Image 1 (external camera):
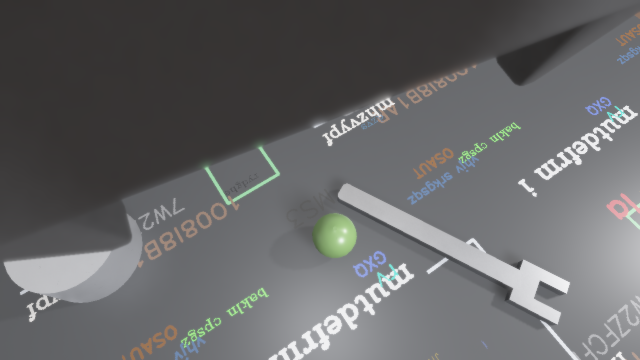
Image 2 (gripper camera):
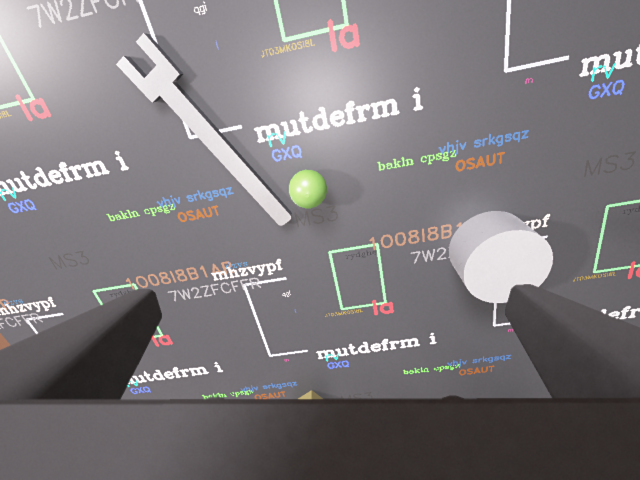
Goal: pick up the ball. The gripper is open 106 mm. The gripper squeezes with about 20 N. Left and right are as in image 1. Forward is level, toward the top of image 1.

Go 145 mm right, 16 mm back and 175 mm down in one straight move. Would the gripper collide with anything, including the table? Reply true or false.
false
